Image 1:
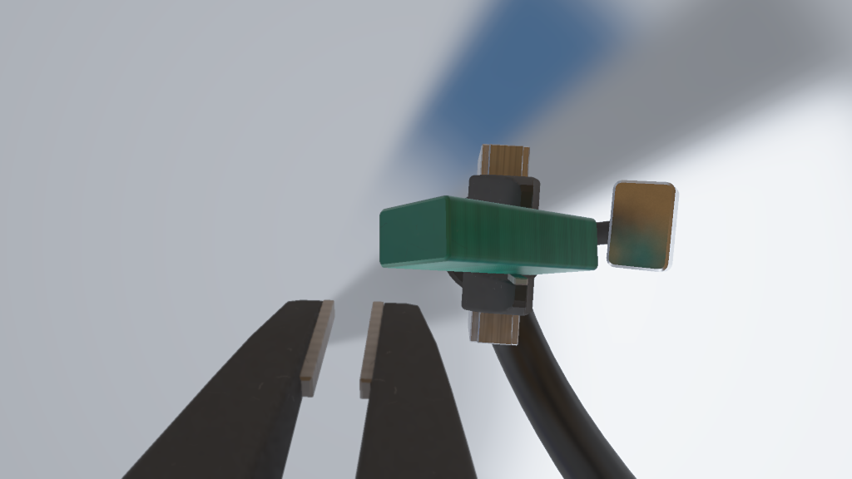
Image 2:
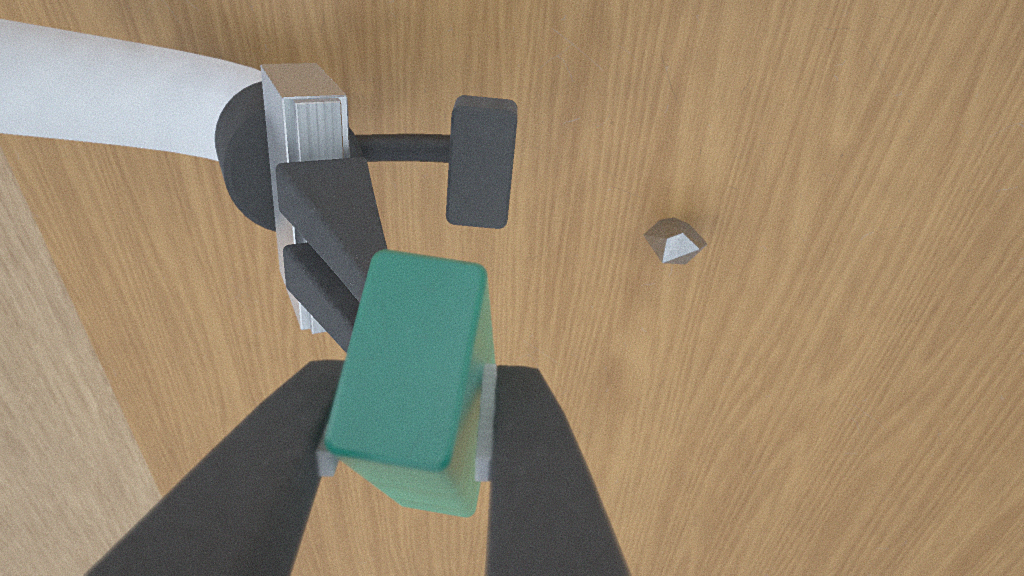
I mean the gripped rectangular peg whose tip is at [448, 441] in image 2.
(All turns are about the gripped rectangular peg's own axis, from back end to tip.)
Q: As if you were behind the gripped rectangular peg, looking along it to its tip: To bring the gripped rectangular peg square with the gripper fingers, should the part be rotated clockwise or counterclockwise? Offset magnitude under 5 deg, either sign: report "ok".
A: Counterclockwise

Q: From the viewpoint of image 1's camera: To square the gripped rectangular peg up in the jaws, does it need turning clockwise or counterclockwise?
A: Clockwise

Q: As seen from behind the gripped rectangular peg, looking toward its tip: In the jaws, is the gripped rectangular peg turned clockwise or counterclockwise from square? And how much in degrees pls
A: Clockwise, 8 deg

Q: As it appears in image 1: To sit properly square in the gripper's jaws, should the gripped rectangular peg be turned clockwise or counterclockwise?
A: Clockwise
